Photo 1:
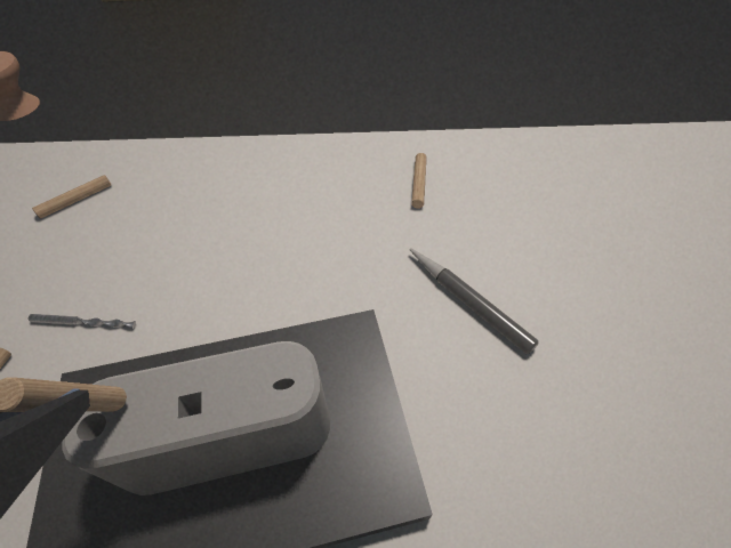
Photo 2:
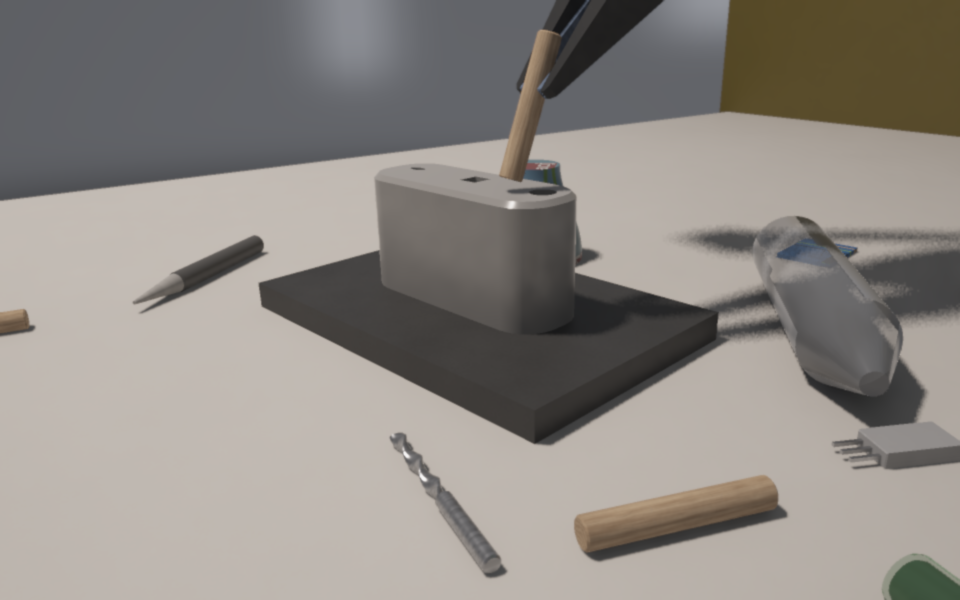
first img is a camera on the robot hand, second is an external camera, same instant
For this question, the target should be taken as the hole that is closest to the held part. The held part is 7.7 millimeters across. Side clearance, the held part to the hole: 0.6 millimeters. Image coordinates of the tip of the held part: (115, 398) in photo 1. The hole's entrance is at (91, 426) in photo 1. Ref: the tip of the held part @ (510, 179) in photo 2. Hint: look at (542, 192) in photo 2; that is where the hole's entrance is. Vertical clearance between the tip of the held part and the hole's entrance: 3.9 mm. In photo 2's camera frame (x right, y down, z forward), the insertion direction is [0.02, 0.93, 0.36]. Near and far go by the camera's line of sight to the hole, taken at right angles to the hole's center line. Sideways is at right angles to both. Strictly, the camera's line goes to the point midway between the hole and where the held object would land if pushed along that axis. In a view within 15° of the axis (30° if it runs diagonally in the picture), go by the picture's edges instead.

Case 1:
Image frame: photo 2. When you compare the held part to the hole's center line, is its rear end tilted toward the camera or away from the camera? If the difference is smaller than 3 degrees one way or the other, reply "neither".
Away
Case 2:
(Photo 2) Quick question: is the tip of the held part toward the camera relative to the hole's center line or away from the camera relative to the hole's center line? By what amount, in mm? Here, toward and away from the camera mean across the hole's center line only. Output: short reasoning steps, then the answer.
Photo 2: tip at (510, 179), hole at (542, 192)
Photo 1: tip at (115, 398), hole at (91, 426)
Let g be the gap along the axis, d the offset away from photo 2's camera, and s the offset to the right in photo 2
s ≈ -10.3 mm
In photo 2 it looks 4.1 mm out along the axis: 0.98 g + 0.22 d = 4.1
In photo 1 it looks 0.0 mm out along the axis: 0.59 g - 0.8 d + 0.1 s = 0.0
Solving: g = 3.8 mm, d = 1.5 mm
Answer: 1.5 mm away
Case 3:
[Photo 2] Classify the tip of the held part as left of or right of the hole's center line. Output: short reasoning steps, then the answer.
Tip at (510, 179), hole at (542, 192)
Gap along the axis ≈ 3.9 mm
Pushed straight in, it lands at (510, 191)
Its miss has a component of 32.3 px left
Scale that way ≈ 3.14 px/mm
Offset = 32.3 / 3.14 = 10.3 mm
Answer: Left
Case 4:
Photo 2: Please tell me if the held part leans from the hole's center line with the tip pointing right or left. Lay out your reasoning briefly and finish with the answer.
Tip at (510, 179)
30 mm back along its center line: (536, 85)
If it were straight, that would be at (509, 81)
The difference has a component of 26.5 px right
At about 3.26 px/mm, that's 26.5 / 3.26 = 8.1 mm
Its rear end leans asin(8.1 / 30) = 16° that way, so its tip points left
Answer: Left
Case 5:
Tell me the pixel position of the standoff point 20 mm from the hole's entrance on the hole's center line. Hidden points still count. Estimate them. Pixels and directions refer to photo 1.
(55, 403)
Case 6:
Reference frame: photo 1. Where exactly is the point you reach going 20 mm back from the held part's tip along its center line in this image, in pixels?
(76, 397)
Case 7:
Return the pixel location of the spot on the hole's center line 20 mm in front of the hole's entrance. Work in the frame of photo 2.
(543, 128)
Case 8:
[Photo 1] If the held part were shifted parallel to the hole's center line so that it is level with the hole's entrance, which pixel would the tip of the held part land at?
(120, 403)
